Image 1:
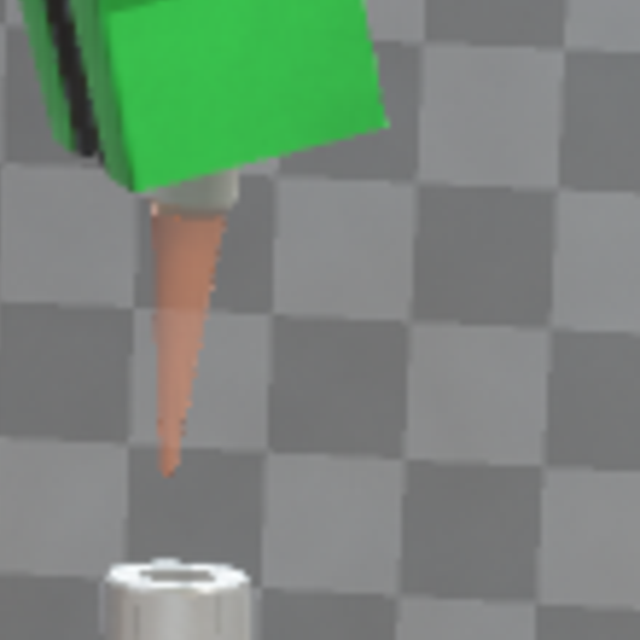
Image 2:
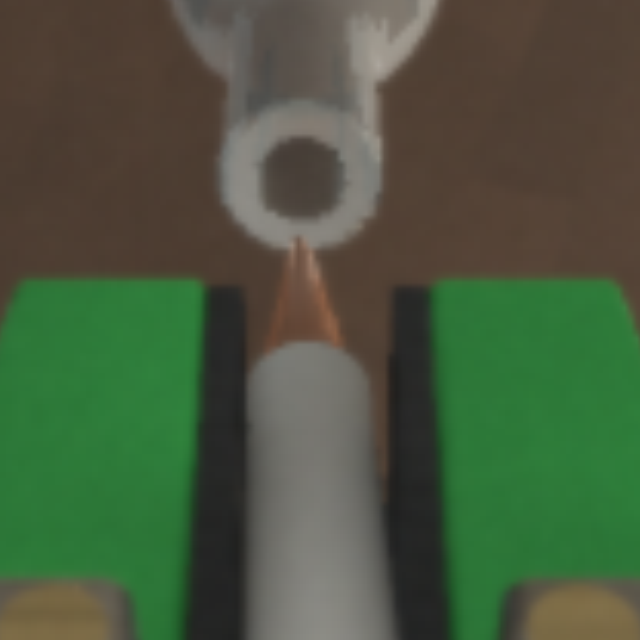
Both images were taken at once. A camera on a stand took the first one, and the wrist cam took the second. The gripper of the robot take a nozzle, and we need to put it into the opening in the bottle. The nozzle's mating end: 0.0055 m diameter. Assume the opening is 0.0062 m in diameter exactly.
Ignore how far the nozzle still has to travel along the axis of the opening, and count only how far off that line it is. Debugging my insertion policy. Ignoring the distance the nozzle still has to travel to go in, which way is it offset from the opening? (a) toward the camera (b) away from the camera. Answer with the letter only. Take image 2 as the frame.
b
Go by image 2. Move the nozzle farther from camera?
No
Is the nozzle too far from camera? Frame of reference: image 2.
Yes
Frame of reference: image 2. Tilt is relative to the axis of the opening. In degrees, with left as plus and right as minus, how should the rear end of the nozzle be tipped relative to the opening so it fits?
+1.7°
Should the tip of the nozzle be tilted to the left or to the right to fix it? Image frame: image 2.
The tip should be tilted to the right.
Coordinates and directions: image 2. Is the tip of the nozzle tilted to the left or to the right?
The tip is tilted to the left.
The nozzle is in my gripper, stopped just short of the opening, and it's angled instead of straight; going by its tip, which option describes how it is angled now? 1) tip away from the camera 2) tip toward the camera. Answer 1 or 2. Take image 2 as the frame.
1
